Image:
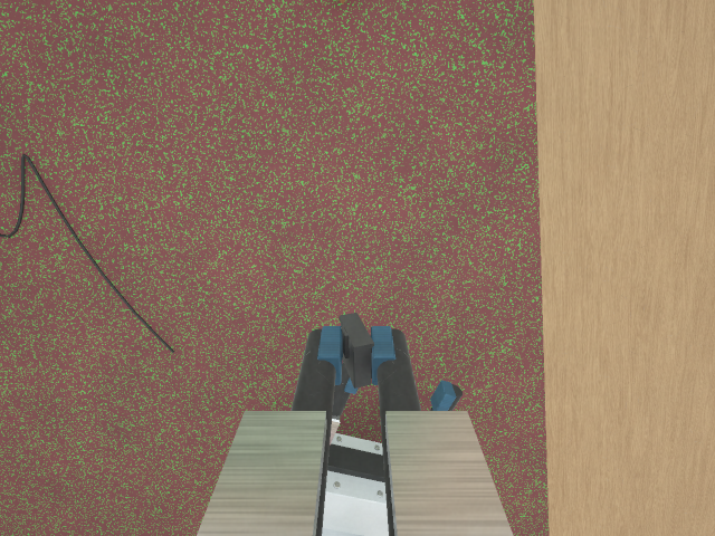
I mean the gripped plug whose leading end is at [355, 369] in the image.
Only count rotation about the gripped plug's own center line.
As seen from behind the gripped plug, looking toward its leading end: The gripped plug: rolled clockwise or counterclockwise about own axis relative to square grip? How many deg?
Counterclockwise, 18 degrees
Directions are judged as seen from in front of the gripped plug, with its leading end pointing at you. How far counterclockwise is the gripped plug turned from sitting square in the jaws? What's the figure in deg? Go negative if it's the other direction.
-18
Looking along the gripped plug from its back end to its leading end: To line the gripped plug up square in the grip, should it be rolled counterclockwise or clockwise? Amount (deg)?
Clockwise, 18 degrees
